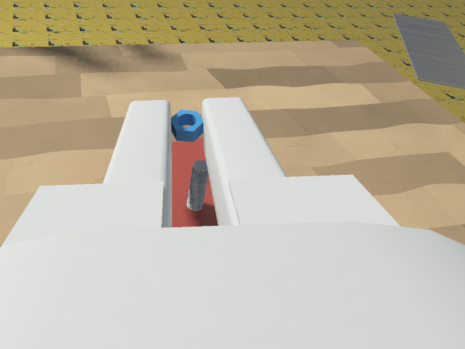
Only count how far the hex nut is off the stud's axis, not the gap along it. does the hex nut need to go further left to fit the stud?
no

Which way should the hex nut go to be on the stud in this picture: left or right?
right

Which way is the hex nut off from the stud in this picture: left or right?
left

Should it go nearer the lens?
Yes

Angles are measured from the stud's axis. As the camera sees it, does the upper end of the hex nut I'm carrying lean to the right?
No

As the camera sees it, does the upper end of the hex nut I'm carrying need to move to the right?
Yes

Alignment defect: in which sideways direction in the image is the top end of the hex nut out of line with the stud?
Left

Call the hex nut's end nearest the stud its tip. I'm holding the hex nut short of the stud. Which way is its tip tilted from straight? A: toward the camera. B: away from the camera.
B

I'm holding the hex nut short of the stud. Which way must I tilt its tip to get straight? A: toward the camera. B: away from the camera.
A

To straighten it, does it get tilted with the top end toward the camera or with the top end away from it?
Top away
